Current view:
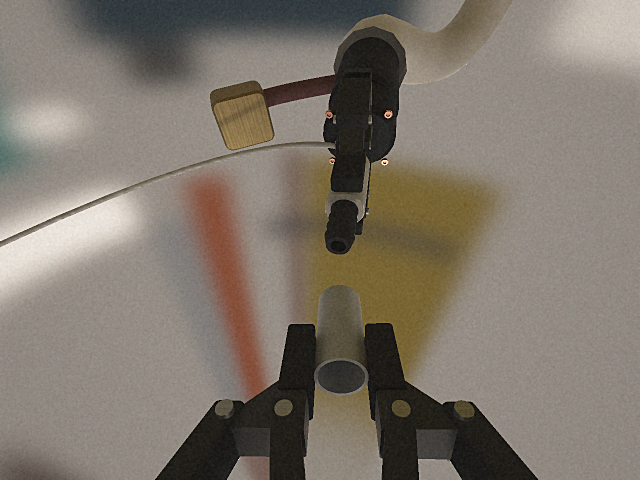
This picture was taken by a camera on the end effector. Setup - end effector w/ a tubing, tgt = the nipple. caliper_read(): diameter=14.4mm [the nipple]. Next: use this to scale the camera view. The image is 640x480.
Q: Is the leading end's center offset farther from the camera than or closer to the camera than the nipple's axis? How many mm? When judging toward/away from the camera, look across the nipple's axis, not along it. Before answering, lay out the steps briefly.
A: Leading end at (339, 301), nipple at (337, 246)
Gap along the axis ≈ 26.6 mm
Pushed straight on, it lands at (346, 254)
Its miss has a component of 6.2 px farther from the camera
Scale that way ≈ 1.48 px/mm
Offset = 6.2 / 1.48 = 4.2 mm
Answer: farther, 4.2 mm
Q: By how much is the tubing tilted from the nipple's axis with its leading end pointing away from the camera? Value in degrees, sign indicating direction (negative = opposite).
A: 18
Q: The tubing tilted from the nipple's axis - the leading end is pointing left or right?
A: left
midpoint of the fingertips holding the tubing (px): (340, 339)
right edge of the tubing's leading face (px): (359, 303)
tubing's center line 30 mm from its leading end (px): (340, 359)
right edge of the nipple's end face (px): (350, 248)
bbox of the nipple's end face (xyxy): [325, 237, 350, 254]
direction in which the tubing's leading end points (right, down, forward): [0.04, -0.47, 0.88]
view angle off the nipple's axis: 46°
